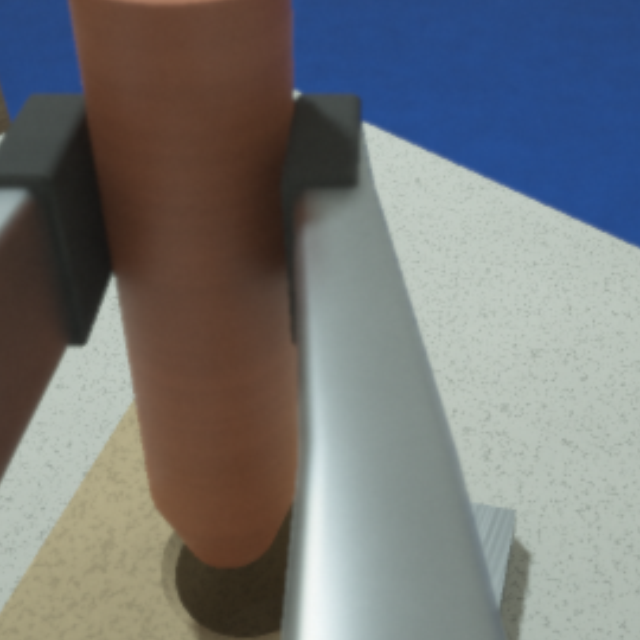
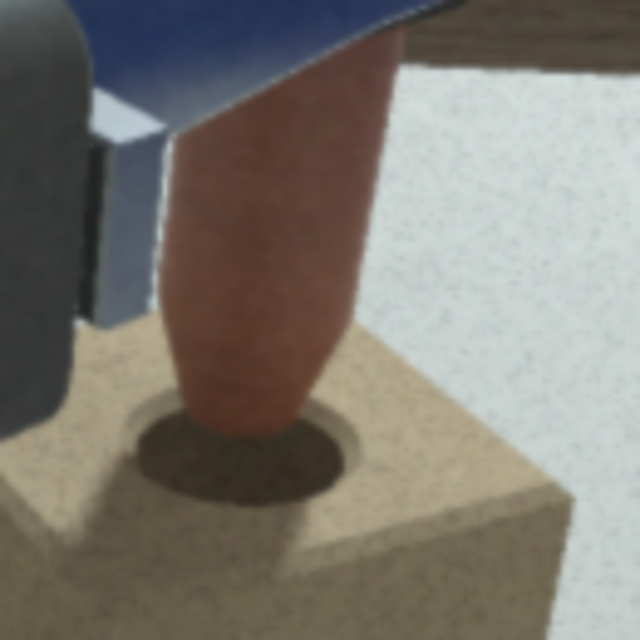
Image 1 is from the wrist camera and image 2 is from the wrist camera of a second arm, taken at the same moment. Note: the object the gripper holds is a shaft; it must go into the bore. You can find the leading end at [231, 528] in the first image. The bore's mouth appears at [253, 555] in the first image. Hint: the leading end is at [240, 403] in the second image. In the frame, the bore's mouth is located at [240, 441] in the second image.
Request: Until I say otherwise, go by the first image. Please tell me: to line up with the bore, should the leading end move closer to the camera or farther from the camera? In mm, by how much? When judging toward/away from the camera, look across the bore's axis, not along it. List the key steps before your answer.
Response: The first image: leading end at [231, 528], bore at [253, 555]
The second image: leading end at [240, 403], bore at [240, 441]
Let g be the gap along the axis, d the offset away from the first image's camera, and s the offset to the right in the first image
s ≈ -2.6 mm
In the first image it looks 4.9 mm out along the axis: 0.58 g + 0.81 d + 0.01 s = 4.9
In the second image it looks 4.7 mm out along the axis: 0.87 g + 0.45 d - 0.22 s = 4.7
Solving: g = 2.5 mm, d = 4.3 mm
So: closer, 4.3 mm

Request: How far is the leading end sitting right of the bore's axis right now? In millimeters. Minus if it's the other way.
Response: -2.6
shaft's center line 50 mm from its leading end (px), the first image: [211, 304]
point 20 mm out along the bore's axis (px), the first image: [238, 476]
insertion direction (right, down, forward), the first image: [0.05, 0.82, 0.57]
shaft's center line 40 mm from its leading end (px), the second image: [284, 99]
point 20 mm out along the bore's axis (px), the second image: [252, 293]
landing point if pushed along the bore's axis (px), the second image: [238, 421]
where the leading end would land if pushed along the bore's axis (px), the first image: [233, 537]

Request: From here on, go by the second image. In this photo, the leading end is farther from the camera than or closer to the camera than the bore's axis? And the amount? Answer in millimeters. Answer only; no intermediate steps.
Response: farther, 5.0 mm

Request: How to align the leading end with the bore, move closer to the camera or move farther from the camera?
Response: closer

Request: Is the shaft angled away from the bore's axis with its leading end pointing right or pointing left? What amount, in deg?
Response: left, 3°

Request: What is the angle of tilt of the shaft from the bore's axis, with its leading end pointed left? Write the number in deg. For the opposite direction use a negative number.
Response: 3

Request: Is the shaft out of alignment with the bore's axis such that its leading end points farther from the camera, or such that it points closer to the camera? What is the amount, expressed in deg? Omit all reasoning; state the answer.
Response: farther, 3°

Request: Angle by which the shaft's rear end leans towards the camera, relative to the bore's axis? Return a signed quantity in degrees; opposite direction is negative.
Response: 3
